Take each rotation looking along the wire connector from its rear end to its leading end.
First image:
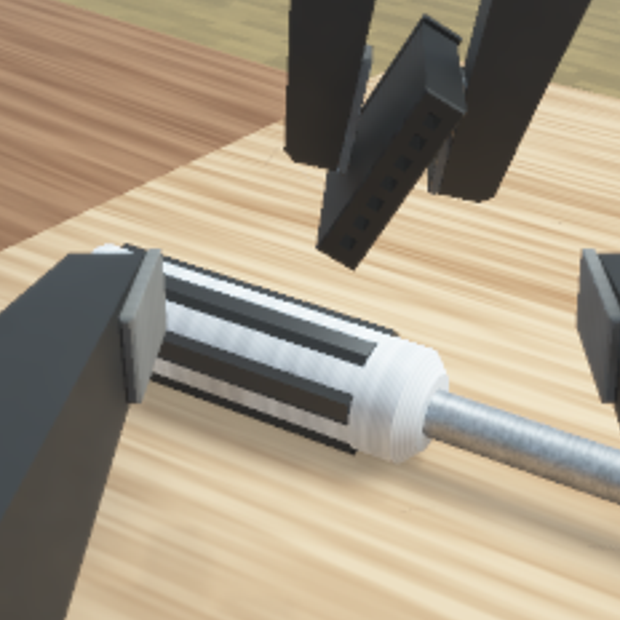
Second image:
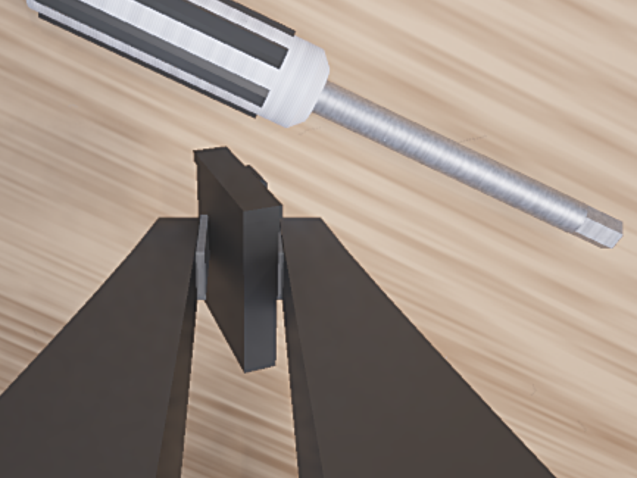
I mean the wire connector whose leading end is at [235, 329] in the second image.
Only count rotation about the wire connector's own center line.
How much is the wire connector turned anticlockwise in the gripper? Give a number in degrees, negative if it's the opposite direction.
20
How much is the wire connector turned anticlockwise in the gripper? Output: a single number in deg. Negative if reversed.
20
